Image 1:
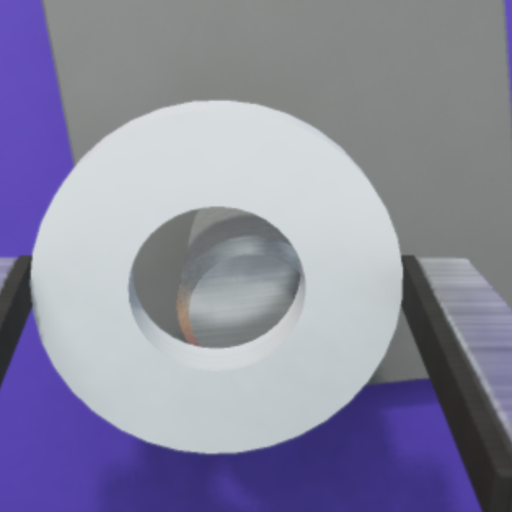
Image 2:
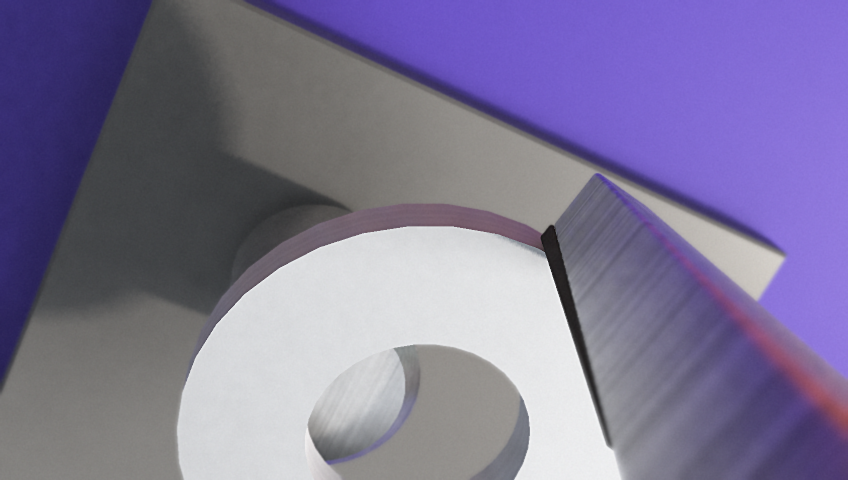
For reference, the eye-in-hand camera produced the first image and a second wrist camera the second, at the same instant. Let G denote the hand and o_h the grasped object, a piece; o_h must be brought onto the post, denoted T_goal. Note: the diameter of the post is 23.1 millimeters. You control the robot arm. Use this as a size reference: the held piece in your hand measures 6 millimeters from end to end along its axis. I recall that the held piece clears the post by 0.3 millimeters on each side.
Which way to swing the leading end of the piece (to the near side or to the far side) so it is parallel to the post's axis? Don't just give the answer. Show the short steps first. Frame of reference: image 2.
Leading end at (413,409)
10 mm back along its center line: (422,466)
If it were straight, that would be at (425,462)
The difference has a component of 3.5 px to the far side
At about 8.23 px/mm, that's 3.5 / 8.23 = 0.4 mm
Its rear end leans asin(0.4 / 10) = 2° that way, so its leading end points to the near side
So: Far side
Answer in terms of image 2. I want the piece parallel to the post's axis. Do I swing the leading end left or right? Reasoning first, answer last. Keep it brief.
Leading end at (413,409)
10 mm back along its center line: (422,466)
If it were straight, that would be at (425,462)
The difference has a component of 3.3 px left
At about 9.88 px/mm, that's 3.3 / 9.88 = 0.3 mm
Its rear end leans asin(0.3 / 10) = 2° that way, so its leading end points right
So: Left
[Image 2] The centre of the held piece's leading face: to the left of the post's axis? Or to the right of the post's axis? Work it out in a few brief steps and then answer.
Leading end at (413,409), post at (321,390)
Gap along the axis ≈ 4.4 mm
Pushed straight on, it lands at (409,388)
Its miss has a component of 87.1 px right
Scale that way ≈ 8.82 px/mm
Offset = 87.1 / 8.82 = 9.9 mm
So: Right
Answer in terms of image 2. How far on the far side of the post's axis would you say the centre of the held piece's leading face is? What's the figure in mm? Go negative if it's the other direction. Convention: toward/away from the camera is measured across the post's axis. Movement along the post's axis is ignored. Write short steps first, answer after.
Image 2: leading end at (413,409), post at (321,390)
Image 1: leading end at (216,272), post at (253,314)
Let g be the gap along the axis, d the offset away from image 2's camera, and s the offset to the right in image 2
s ≈ 9.9 mm
In image 2 it looks 2.9 mm out along the axis: 0.51 g + 0.86 d - 0.07 s = 2.9
In image 1 it looks -5.7 mm out along the axis: 0.45 g - 0.57 d - 0.69 s = -5.7
Solving: g = 4.5 mm, d = 1.5 mm
So: 1.5
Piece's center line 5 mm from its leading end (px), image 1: (217,287)
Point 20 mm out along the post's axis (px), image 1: (253,388)
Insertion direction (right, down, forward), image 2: [-0.13, -0.38, 0.92]
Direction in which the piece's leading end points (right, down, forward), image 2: [-0.10, -0.42, 0.90]
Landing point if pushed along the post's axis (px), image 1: (217,260)
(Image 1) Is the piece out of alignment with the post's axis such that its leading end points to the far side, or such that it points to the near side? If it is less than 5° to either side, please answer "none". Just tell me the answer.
none
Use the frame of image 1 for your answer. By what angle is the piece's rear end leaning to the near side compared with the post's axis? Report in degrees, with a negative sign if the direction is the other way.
0
